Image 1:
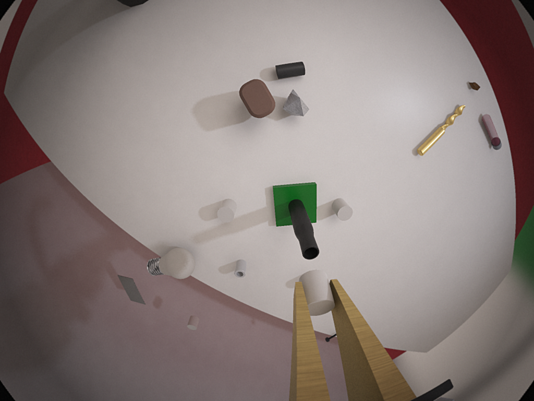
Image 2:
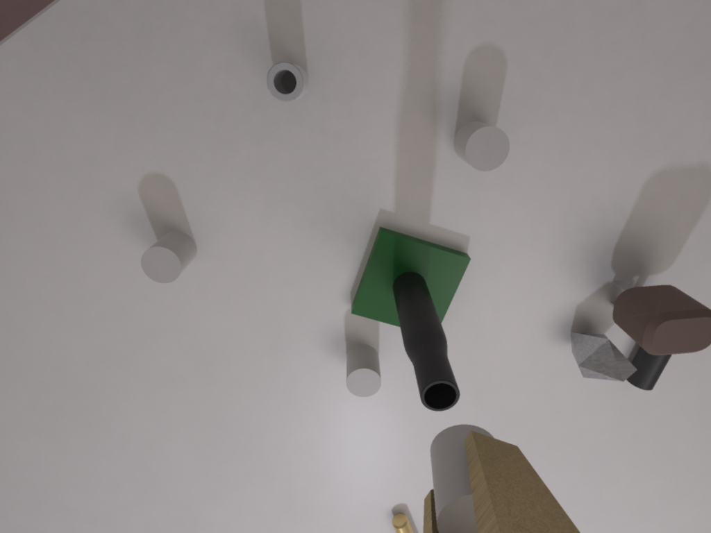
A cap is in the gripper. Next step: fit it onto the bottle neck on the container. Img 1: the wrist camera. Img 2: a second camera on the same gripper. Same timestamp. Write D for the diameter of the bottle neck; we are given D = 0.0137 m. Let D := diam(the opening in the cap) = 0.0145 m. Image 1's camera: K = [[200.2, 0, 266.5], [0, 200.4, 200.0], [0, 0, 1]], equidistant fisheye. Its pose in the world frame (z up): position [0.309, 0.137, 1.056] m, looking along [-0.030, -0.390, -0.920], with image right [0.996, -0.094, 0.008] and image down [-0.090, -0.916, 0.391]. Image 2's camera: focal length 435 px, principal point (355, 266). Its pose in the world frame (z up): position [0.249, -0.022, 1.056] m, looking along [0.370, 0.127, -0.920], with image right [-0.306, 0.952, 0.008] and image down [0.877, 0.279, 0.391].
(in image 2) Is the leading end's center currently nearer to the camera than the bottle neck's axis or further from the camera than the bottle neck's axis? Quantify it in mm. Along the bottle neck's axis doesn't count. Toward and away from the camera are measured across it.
Nearer, 3 mm
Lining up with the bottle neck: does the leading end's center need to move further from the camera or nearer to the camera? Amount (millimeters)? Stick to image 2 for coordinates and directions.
Further, 3 mm
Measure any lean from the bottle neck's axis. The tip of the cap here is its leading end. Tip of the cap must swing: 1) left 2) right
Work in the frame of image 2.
1
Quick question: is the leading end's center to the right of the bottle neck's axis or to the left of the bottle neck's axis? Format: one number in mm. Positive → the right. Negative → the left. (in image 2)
2
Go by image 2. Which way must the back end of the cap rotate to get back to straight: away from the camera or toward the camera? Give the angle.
Away from the camera, 4°
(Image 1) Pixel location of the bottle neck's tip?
(310, 253)
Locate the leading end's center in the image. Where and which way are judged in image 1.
(313, 278)
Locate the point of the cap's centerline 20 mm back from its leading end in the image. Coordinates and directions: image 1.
(318, 303)
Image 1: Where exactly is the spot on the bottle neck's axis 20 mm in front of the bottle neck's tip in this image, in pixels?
(316, 270)
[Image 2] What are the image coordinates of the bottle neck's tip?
(440, 396)
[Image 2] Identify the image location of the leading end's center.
(463, 450)
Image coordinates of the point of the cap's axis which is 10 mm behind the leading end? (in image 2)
(469, 478)
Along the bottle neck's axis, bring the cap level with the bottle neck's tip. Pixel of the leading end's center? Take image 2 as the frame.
(444, 387)
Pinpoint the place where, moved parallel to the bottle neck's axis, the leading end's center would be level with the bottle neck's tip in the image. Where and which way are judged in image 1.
(306, 253)
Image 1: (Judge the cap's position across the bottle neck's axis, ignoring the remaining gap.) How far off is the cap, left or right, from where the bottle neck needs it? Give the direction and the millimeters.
4 mm left
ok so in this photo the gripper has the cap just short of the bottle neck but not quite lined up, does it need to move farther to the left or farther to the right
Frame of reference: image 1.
farther to the right
